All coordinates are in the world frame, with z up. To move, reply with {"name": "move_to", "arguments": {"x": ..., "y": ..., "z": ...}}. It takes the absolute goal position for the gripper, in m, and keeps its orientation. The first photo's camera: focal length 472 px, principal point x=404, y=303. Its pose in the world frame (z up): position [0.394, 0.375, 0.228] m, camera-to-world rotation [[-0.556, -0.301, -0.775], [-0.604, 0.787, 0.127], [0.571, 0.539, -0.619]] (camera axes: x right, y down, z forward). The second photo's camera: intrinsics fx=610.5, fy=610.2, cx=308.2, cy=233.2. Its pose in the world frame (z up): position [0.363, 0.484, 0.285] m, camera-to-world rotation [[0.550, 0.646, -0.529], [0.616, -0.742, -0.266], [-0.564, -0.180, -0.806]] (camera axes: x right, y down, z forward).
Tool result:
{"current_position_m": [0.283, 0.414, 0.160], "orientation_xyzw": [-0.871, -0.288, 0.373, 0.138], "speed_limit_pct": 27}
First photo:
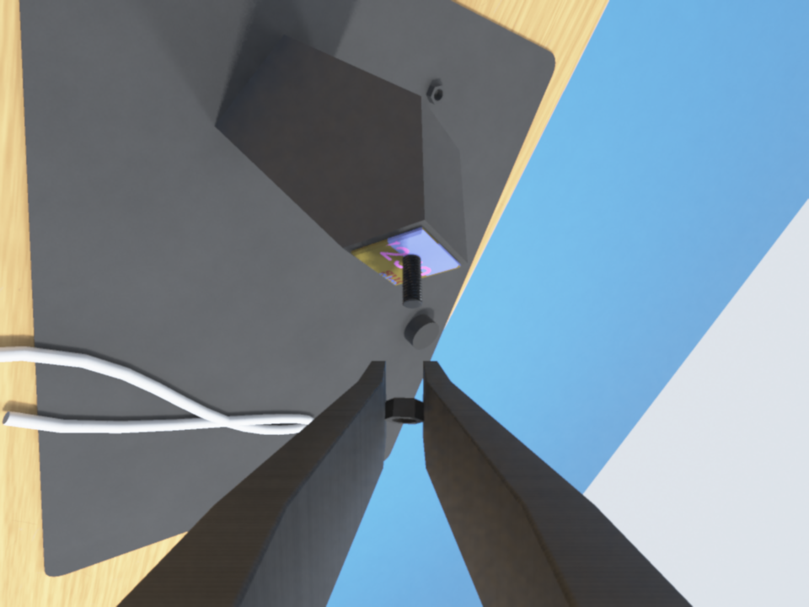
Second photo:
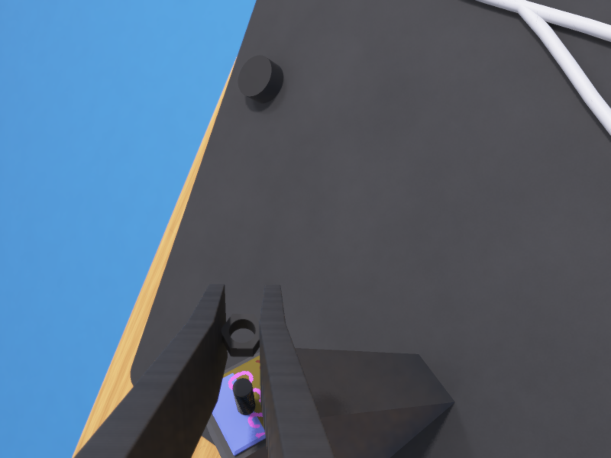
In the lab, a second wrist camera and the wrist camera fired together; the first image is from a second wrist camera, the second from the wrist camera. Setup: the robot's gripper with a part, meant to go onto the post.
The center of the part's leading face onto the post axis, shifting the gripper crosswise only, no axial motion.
{"name": "move_to", "arguments": {"x": 0.283, "y": 0.412, "z": 0.162}}

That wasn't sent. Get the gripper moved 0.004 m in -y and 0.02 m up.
{"name": "move_to", "arguments": {"x": 0.283, "y": 0.410, "z": 0.180}}
